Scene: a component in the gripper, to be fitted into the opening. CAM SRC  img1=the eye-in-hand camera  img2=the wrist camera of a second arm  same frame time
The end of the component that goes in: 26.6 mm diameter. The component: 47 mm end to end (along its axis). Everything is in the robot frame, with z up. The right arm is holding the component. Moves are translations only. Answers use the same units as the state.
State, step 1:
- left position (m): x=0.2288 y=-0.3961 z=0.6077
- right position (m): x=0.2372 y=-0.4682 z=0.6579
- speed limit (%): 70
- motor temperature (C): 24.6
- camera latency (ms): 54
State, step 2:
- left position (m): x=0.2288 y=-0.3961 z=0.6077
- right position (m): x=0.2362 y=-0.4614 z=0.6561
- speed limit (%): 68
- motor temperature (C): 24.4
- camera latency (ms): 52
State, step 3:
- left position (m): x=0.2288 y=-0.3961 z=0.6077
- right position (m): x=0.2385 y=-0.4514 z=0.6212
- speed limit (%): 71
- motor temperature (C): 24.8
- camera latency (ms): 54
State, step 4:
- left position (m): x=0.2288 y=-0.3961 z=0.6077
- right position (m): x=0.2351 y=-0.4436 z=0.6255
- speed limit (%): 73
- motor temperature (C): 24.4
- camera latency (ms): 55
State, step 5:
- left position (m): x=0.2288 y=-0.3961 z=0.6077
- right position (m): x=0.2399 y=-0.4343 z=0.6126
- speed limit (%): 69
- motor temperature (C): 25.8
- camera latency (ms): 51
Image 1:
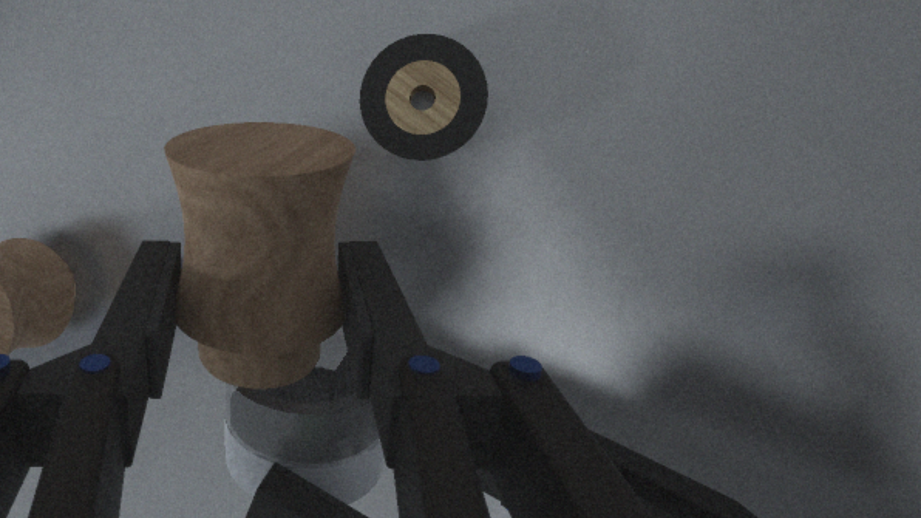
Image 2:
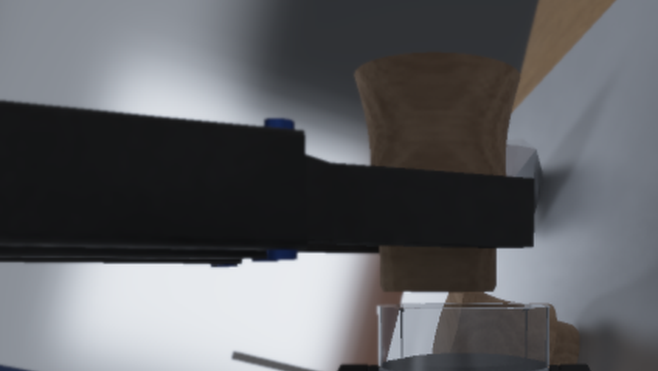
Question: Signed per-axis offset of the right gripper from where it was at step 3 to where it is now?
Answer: x=0.0014 y=0.0171 z=-0.0086

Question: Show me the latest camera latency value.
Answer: 51 ms

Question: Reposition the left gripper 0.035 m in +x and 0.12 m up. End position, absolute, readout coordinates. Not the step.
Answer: x=0.2638 y=-0.3961 z=0.7277
